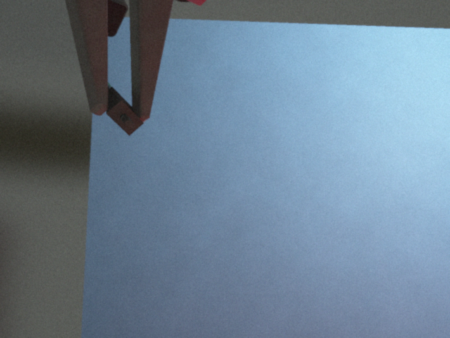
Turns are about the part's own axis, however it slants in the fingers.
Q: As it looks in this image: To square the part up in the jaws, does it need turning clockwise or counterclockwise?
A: counterclockwise
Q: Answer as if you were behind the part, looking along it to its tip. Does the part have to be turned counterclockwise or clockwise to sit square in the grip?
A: clockwise
